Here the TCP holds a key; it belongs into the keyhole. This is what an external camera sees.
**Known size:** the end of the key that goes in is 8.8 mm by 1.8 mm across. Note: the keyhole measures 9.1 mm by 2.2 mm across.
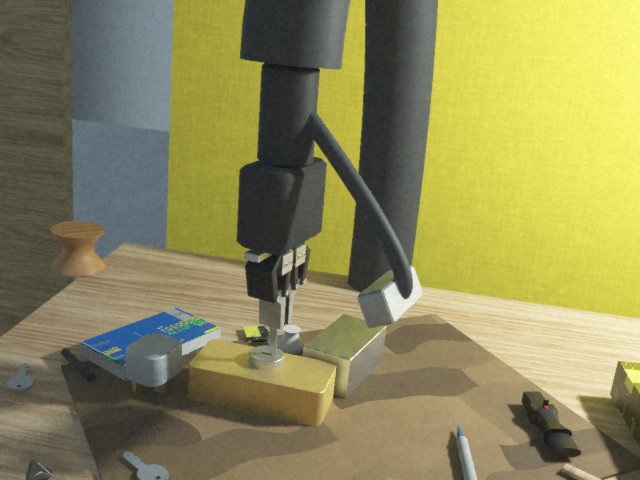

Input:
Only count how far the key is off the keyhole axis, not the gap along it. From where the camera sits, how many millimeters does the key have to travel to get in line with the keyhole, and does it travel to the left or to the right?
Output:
3.7 mm, to the left
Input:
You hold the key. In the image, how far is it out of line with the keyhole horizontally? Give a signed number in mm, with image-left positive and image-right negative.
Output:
-3.7 mm
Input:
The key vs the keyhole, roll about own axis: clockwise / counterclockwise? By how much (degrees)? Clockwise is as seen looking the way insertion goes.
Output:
Hard to tell from this view: somewhere between 30° clockwise and 16° counterclockwise. A closer look or another angle would help.
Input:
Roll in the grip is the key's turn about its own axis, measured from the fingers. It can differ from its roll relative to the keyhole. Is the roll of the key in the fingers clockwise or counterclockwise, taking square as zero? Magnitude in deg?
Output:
Can't tell exactly from this view: somewhere between 2° counterclockwise and 47° counterclockwise. A closer look or another angle would help.
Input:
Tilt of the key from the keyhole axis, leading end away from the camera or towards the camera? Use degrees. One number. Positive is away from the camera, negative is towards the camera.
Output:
-1
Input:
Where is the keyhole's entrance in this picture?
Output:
(266, 353)
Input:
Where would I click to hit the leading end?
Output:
(271, 352)
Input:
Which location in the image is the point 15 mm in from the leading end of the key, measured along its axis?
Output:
(272, 336)
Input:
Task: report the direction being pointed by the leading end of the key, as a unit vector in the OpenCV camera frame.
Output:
[-0.08, 0.95, 0.30]
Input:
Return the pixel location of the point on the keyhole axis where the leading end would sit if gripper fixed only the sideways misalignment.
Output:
(266, 351)
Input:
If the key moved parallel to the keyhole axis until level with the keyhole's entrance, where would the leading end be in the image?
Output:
(271, 354)
